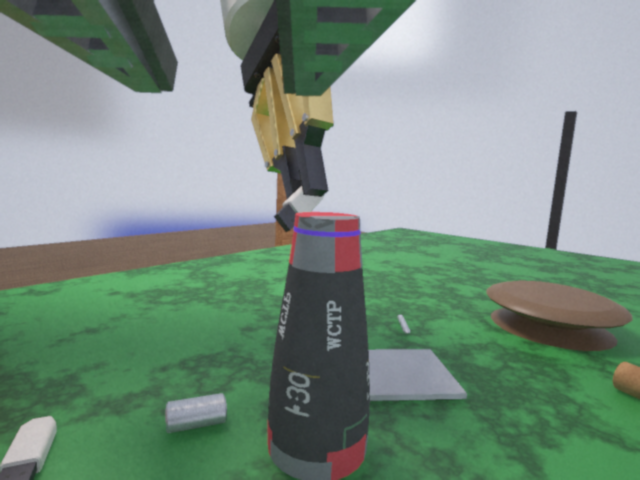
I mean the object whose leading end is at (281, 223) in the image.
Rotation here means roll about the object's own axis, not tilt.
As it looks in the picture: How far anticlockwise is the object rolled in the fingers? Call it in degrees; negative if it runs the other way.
-10

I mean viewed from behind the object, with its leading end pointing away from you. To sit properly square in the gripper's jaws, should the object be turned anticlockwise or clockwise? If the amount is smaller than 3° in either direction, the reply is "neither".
clockwise
